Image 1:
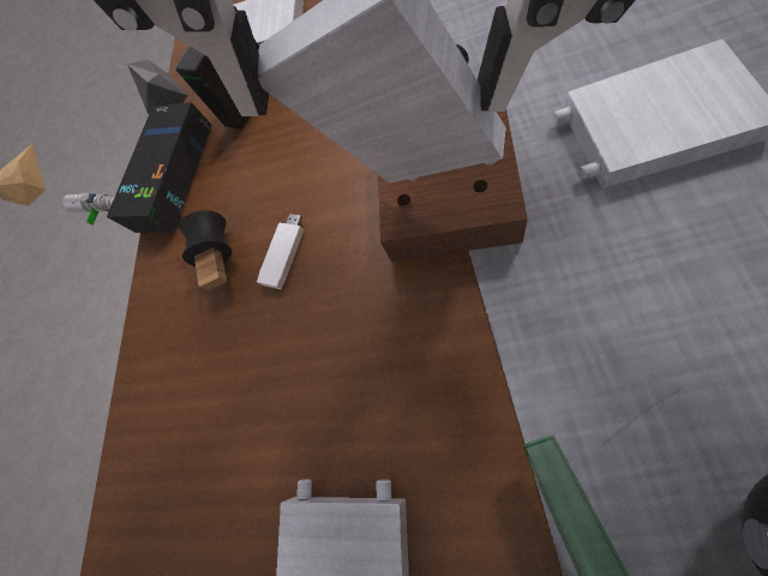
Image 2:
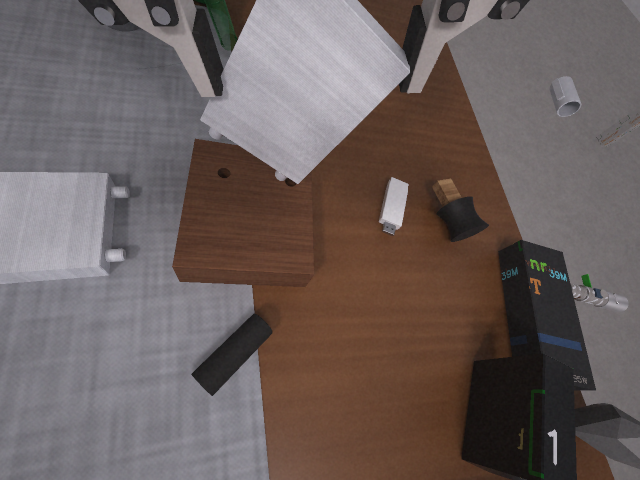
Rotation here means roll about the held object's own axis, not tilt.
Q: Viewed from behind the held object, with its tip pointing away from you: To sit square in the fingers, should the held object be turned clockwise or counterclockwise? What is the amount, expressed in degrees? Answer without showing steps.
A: 12° counterclockwise

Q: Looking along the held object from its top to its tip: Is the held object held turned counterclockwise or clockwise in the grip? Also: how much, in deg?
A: 12° clockwise
